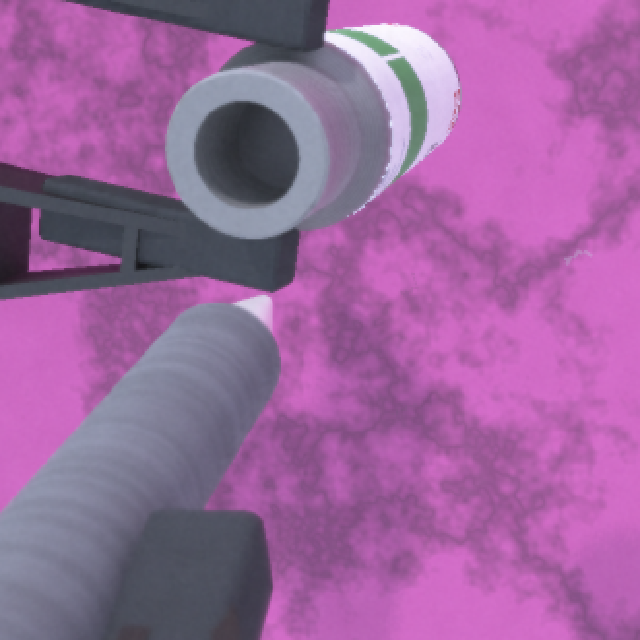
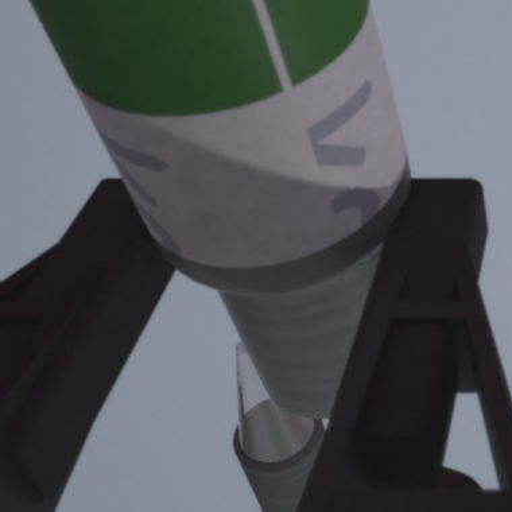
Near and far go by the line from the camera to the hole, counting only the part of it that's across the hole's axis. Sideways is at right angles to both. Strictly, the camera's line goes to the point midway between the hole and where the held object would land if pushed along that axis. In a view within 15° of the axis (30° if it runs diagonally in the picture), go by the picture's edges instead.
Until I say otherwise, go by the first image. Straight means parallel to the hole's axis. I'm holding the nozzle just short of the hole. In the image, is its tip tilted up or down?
Up

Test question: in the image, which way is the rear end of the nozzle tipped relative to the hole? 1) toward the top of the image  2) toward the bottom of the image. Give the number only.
2

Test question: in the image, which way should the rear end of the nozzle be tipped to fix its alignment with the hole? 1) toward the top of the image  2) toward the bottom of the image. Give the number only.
1

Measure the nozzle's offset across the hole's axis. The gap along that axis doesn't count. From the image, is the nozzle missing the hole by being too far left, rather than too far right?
No

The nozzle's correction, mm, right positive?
-2.2 mm

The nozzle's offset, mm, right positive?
2.2 mm

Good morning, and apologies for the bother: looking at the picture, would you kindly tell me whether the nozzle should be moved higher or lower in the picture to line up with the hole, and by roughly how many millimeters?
Higher, by 14.9 mm
